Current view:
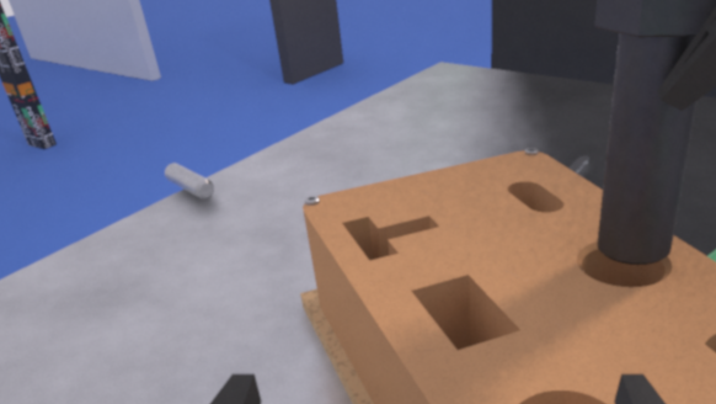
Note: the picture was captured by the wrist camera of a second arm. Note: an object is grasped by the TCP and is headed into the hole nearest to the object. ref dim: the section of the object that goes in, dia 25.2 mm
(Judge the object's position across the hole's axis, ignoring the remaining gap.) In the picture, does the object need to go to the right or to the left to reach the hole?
It needs to go to the left.

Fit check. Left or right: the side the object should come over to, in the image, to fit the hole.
Left

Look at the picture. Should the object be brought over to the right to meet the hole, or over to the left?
left

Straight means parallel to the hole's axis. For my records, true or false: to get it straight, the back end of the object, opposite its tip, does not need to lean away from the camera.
True

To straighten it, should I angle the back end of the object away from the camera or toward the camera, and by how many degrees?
Toward the camera, 4 degrees
